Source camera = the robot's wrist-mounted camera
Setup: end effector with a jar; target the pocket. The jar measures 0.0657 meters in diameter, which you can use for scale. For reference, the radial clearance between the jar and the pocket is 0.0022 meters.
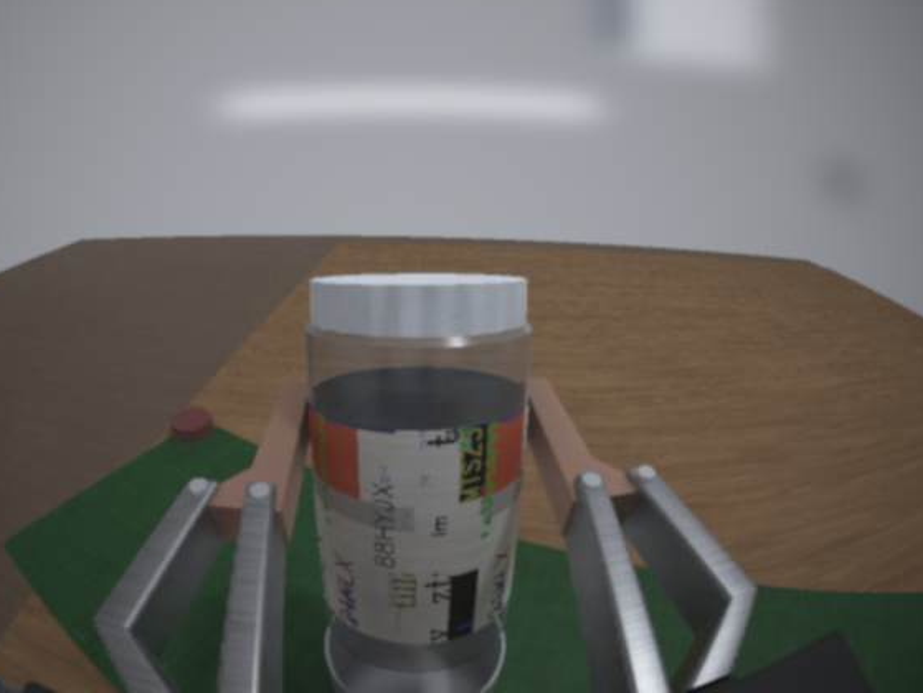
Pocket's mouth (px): [415, 640]
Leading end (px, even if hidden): [416, 611]
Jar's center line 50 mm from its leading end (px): [418, 501]
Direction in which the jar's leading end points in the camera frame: [0.01, 1.00, 0.09]
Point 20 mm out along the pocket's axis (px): [416, 615]
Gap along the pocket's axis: 23.0 mm
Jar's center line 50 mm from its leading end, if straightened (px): [420, 525]
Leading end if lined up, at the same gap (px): [416, 611]
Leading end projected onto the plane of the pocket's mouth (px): [415, 640]
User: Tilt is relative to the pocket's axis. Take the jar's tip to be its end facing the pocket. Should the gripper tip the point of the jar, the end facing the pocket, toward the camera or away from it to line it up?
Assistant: Away from it
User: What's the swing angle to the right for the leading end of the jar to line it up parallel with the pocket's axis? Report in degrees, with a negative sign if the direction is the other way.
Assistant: -1
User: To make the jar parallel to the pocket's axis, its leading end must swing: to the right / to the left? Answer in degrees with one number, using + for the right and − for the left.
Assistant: -1
